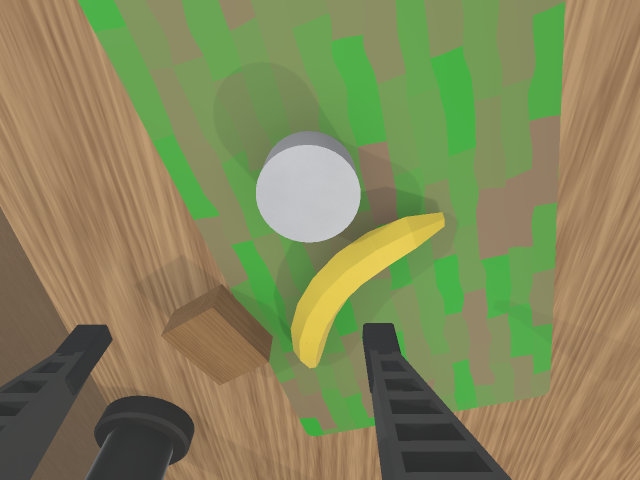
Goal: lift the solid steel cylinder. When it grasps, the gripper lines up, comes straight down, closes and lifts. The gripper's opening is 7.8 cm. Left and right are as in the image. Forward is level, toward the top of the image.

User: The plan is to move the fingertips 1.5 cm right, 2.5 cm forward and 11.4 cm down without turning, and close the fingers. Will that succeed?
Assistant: No

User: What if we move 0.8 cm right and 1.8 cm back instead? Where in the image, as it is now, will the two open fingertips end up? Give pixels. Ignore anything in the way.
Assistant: (151, 371) and (384, 370)

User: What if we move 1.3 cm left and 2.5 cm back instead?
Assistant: (95, 385) and (321, 384)

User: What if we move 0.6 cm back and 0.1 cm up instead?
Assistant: (115, 346) and (361, 345)

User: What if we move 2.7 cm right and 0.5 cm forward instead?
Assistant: (195, 320) and (451, 319)

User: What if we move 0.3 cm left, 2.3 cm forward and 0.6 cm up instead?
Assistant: (60, 282) and (357, 281)

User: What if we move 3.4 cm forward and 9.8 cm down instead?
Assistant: (190, 140) and (345, 139)

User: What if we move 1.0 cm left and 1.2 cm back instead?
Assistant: (91, 359) and (330, 357)
